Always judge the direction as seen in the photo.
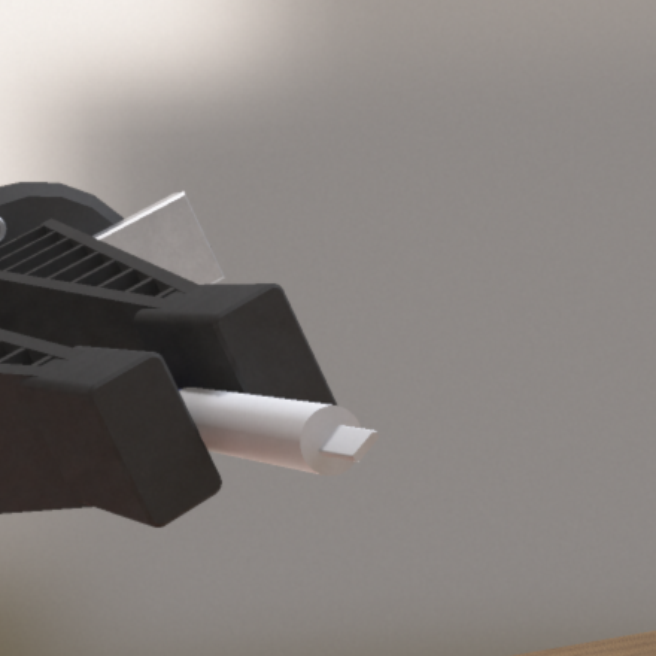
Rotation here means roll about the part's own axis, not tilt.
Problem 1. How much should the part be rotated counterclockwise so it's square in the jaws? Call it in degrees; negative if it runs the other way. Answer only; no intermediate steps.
-18

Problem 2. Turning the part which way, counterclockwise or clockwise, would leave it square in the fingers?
Clockwise
